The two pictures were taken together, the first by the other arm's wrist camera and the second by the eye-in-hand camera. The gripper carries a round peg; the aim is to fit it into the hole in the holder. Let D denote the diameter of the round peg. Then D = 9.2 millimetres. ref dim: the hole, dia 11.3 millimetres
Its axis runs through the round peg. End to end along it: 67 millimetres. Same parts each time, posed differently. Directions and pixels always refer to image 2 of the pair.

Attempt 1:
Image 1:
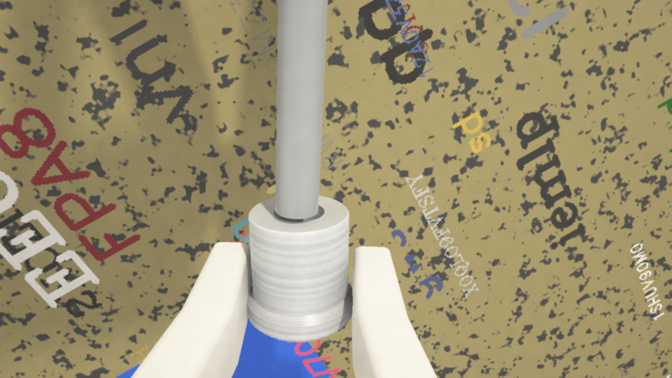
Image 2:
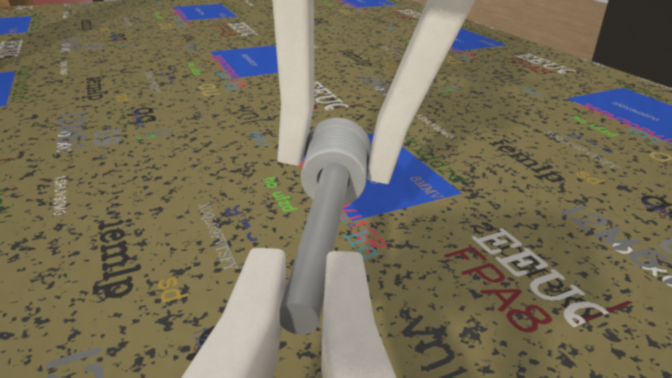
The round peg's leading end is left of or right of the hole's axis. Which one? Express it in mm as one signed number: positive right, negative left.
+0.4
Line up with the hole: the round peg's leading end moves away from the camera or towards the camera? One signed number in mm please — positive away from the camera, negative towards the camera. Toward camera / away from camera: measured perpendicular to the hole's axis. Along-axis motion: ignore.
+2.8
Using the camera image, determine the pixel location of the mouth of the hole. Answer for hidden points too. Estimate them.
[333, 180]
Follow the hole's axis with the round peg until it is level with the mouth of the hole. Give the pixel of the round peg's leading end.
[335, 172]
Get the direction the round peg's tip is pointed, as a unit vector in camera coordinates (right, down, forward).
[0.11, -0.49, 0.87]

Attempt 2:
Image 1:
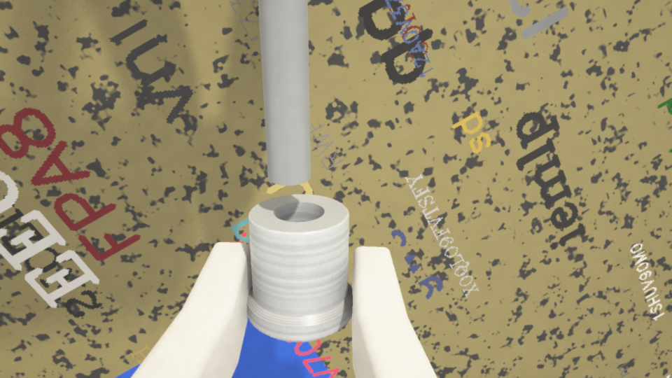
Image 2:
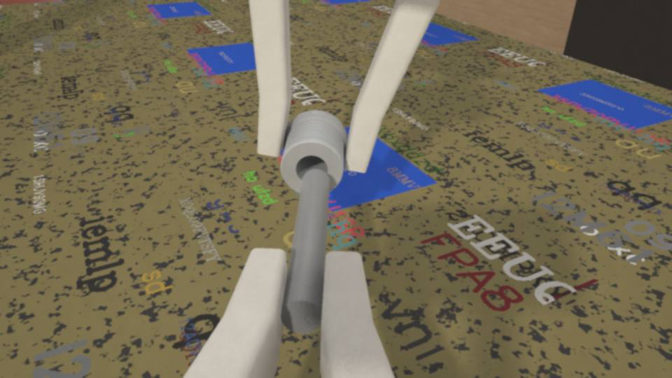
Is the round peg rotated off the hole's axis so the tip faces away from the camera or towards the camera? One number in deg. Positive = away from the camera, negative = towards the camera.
+3
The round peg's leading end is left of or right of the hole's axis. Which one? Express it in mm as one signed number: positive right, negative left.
+1.9
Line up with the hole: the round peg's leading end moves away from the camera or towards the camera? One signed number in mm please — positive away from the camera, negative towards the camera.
+0.3
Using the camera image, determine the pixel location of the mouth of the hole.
[311, 169]
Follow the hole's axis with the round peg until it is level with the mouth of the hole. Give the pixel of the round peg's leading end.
[317, 169]
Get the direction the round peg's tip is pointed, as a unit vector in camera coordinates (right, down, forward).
[0.00, -0.45, 0.89]

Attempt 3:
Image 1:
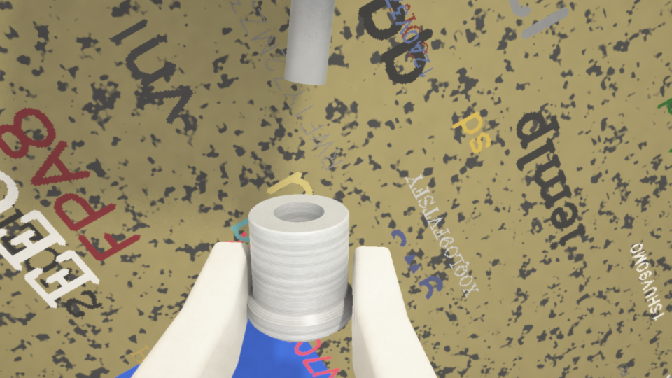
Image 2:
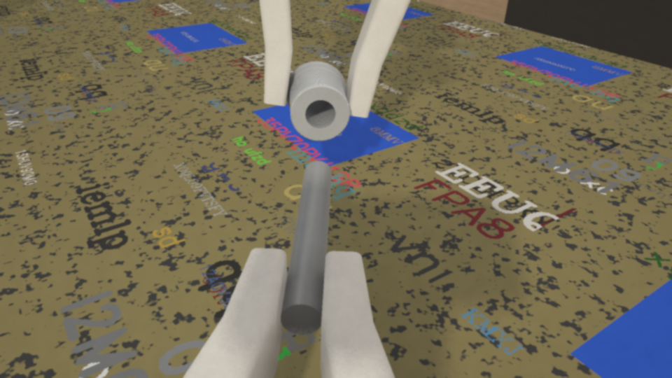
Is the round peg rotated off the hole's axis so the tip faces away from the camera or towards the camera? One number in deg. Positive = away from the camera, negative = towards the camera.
+2
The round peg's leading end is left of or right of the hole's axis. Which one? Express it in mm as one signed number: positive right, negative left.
-4.0
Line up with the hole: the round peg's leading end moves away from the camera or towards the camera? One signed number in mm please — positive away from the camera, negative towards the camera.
-9.3
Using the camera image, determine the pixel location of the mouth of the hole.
[320, 114]
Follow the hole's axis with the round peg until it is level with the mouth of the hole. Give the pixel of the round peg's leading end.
[313, 138]
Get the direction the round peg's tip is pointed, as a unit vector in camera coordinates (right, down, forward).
[0.01, -0.50, 0.87]

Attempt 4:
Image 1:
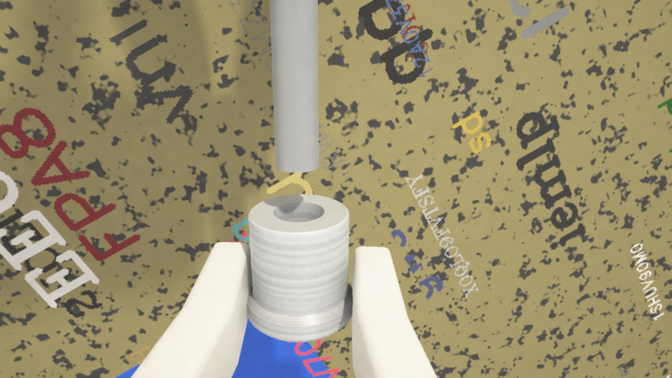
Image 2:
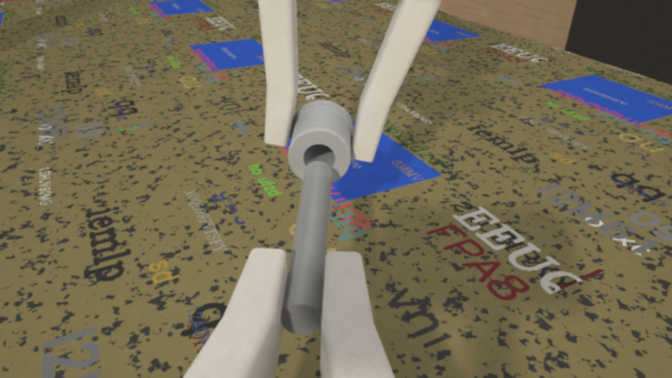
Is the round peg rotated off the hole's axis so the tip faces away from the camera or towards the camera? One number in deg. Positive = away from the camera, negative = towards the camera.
0
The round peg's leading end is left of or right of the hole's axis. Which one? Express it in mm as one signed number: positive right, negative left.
+0.2
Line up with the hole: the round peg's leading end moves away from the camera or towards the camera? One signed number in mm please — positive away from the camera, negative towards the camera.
0.0
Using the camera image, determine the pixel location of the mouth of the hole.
[319, 158]
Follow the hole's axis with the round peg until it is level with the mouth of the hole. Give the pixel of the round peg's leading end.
[319, 158]
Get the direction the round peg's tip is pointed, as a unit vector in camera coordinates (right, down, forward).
[0.01, -0.50, 0.87]

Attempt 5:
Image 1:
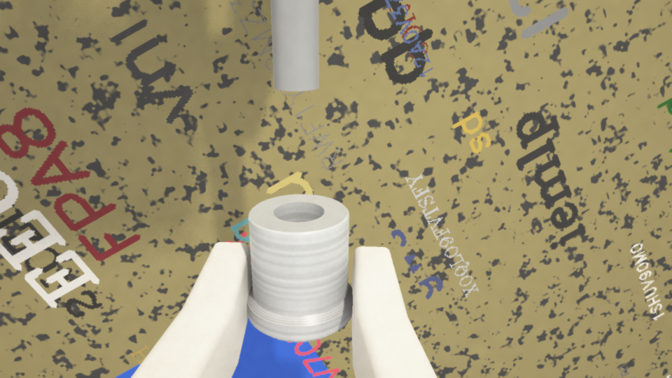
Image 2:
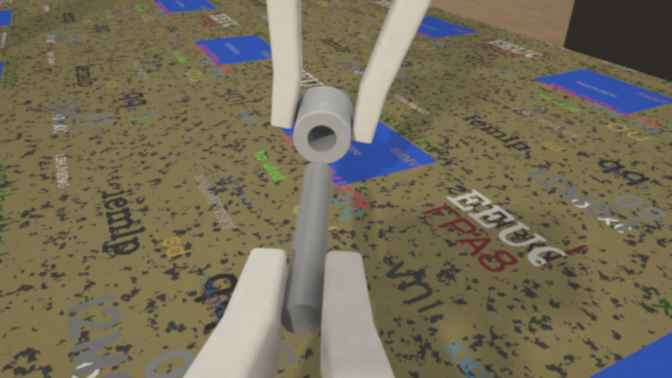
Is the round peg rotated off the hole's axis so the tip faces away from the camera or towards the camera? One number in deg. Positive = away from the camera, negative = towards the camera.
0
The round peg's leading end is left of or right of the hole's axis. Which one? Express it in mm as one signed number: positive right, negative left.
0.0
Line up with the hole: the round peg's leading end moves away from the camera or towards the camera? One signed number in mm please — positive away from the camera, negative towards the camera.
0.0
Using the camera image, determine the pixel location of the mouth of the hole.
[321, 139]
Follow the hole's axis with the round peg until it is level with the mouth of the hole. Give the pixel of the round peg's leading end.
[321, 139]
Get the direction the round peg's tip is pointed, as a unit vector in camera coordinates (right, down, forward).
[0.01, -0.50, 0.87]

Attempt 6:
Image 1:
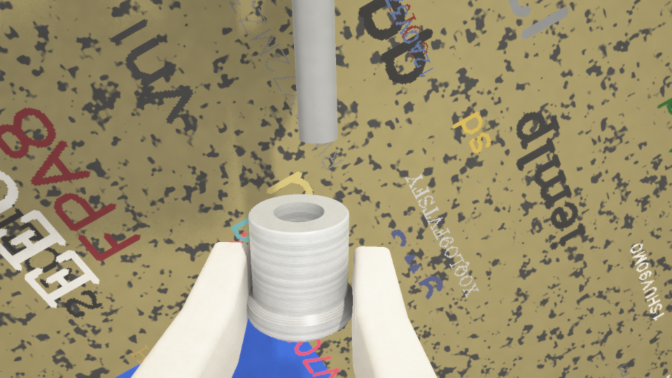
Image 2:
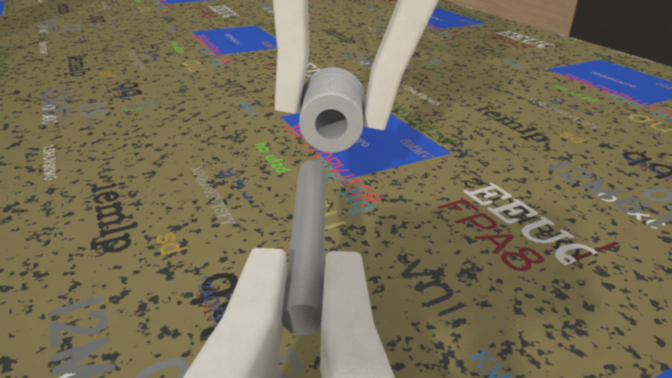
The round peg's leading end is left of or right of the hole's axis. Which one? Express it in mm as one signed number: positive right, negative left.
-4.7
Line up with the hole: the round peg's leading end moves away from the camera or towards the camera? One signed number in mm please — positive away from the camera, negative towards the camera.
-12.4
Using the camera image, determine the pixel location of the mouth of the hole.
[331, 124]
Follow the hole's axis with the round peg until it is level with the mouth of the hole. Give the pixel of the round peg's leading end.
[314, 154]
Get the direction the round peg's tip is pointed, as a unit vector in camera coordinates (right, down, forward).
[-0.02, -0.50, 0.87]
